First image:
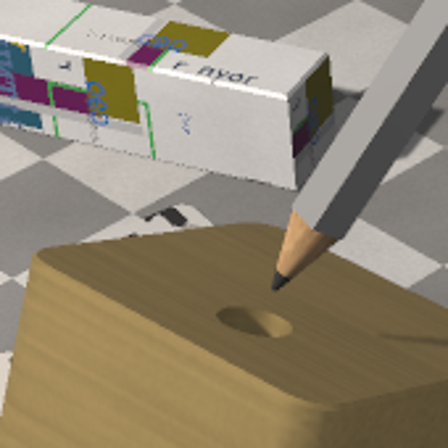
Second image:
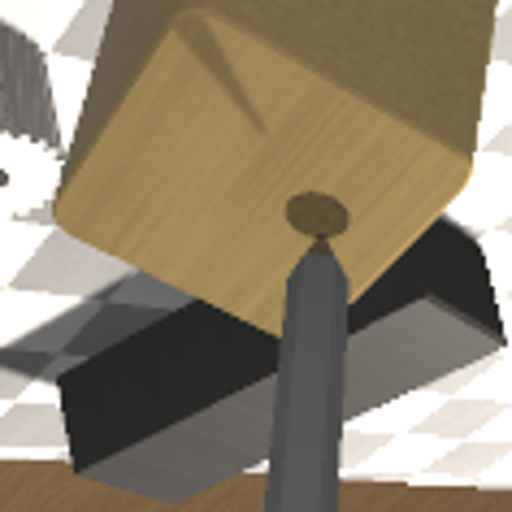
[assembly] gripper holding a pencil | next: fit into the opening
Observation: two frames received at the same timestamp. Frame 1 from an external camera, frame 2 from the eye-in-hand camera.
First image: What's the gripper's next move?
Swing the pencil's rear end 18 deg to the left and 10 deg away from the viewer, pivoting on its leading end. Shift the pencil 1.3 mm to the left and 1.6 mm away from the viewer. Then slide it straight in.
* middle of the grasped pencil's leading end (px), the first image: x=274, y=289
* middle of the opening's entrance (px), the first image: x=254, y=321
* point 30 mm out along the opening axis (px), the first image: x=311, y=70
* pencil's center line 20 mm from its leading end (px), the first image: x=363, y=152
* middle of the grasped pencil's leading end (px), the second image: x=321, y=236
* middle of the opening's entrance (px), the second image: x=317, y=215
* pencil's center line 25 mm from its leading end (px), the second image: x=313, y=341
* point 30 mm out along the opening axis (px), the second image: x=279, y=399
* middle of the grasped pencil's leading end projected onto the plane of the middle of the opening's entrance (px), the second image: x=327, y=208
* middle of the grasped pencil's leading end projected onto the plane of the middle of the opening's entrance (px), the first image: x=265, y=328
